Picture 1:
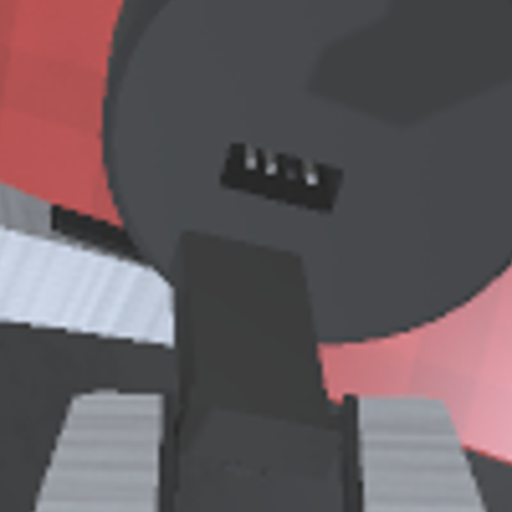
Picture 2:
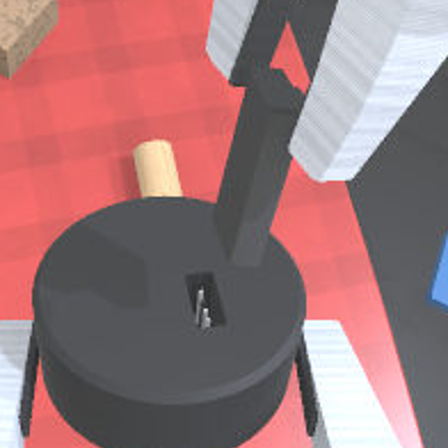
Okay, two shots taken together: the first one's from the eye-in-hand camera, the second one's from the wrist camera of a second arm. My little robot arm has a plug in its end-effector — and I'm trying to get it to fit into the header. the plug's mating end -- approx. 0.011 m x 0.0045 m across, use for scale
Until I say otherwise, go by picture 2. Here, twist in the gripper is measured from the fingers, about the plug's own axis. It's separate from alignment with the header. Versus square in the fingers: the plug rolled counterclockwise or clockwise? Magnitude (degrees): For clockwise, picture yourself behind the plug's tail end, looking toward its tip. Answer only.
clockwise, 16.9°
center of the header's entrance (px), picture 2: (205, 299)
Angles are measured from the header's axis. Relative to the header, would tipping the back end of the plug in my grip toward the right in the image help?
No
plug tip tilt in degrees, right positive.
-6.9
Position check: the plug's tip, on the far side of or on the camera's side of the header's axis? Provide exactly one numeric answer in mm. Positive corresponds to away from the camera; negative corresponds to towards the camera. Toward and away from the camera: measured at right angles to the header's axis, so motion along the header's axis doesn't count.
-3.6
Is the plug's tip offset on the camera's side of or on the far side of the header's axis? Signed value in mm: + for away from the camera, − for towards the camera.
-3.6
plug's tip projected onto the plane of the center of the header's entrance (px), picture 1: (231, 186)
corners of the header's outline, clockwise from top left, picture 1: (231, 140), (345, 170), (330, 214), (217, 185)
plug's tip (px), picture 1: (235, 260)
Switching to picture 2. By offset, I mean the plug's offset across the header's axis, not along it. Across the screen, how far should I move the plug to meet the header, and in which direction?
3.3 mm to the left
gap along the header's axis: 17.0 mm
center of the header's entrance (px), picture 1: (281, 178)
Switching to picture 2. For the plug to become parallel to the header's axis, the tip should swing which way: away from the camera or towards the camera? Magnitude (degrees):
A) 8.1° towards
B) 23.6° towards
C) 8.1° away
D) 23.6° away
C
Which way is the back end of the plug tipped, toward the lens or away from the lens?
Away from the lens
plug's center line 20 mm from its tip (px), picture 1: (254, 406)
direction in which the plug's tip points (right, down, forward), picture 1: [-0.09, -0.66, 0.75]
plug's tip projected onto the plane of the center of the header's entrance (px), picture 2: (224, 319)
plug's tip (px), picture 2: (234, 241)
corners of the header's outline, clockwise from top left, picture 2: (183, 274), (212, 271), (227, 324), (197, 328)
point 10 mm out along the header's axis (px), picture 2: (209, 255)
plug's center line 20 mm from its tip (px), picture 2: (269, 119)
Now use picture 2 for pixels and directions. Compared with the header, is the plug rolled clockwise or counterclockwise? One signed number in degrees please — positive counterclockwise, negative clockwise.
-1.2
